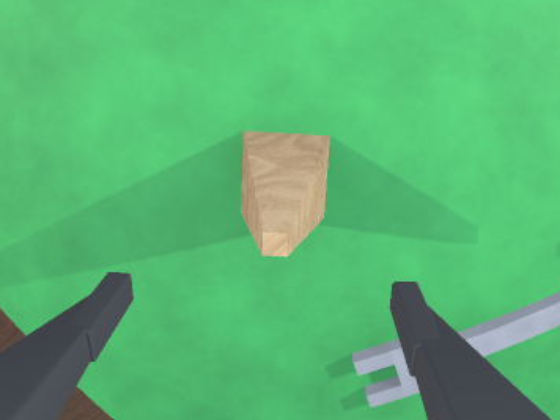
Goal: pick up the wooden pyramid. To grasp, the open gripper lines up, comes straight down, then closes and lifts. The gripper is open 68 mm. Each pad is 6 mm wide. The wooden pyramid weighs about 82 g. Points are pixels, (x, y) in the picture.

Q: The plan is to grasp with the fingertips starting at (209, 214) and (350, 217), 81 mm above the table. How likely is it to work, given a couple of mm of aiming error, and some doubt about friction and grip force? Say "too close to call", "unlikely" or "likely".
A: likely
